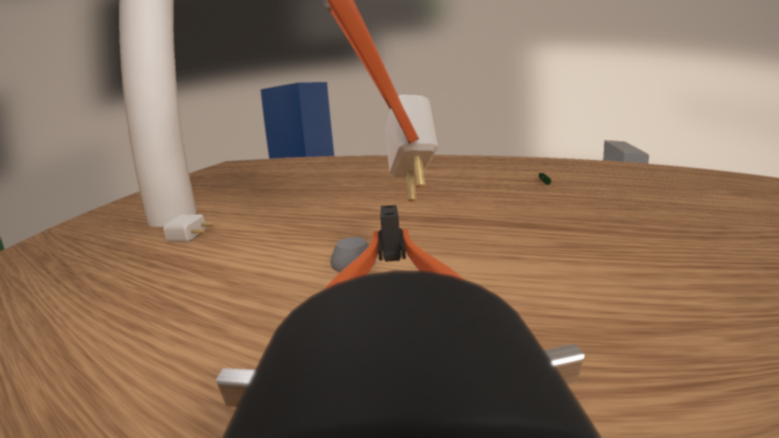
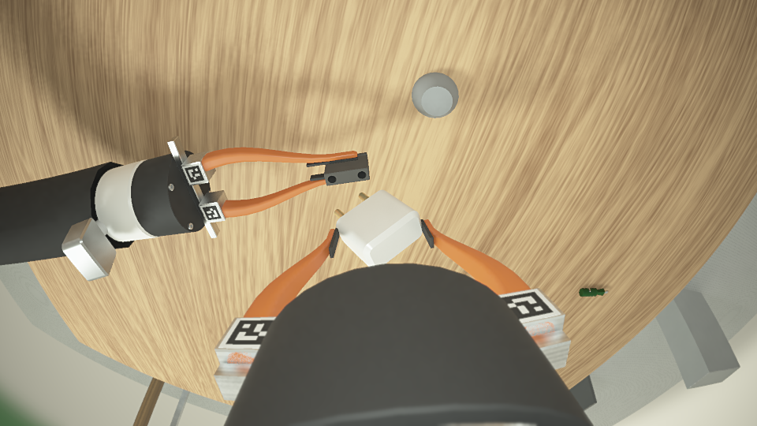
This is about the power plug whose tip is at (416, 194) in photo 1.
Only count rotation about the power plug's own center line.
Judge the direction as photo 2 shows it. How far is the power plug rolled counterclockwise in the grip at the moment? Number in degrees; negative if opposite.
14
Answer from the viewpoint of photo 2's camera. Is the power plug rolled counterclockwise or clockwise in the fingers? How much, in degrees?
counterclockwise, 14 degrees
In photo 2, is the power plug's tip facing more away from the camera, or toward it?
away
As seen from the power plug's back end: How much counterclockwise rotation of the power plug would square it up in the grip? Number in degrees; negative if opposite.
-14
